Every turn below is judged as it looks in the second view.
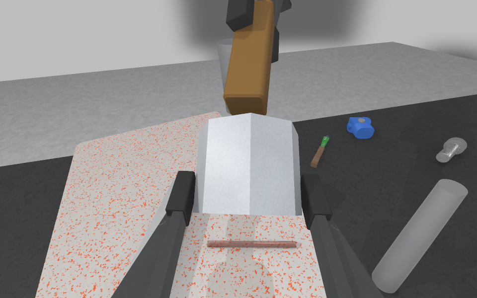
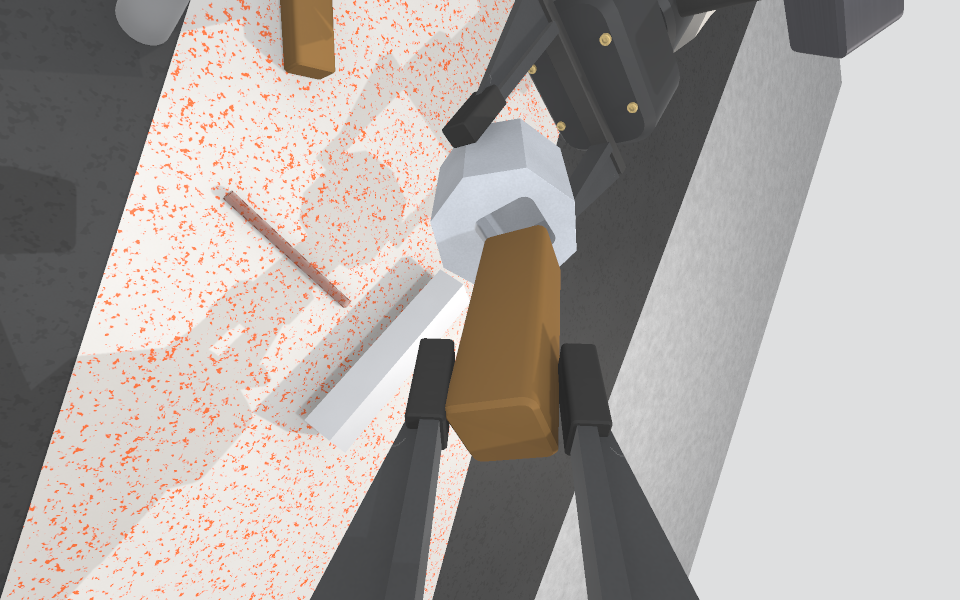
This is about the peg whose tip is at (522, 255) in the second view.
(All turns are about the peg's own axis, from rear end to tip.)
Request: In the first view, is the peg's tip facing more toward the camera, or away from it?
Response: Toward
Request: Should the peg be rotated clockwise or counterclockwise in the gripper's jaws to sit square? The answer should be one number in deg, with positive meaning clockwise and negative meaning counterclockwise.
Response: 22
